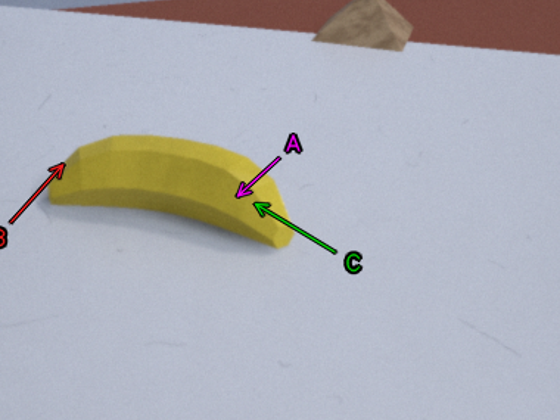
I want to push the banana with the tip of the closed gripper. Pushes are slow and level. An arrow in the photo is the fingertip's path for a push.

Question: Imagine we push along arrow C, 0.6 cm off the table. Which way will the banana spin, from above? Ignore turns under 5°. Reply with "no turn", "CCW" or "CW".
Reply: CCW

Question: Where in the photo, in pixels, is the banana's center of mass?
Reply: (173, 182)

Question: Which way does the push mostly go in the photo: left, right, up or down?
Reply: left
